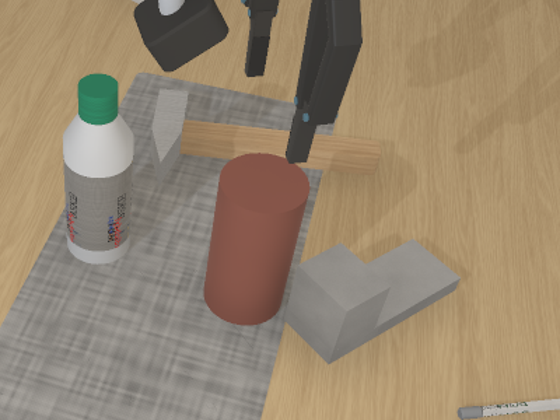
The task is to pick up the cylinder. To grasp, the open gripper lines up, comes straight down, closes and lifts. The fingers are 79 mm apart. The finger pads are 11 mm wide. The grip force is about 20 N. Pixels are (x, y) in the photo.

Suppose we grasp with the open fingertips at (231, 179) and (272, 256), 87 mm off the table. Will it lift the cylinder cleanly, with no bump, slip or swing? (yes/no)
yes
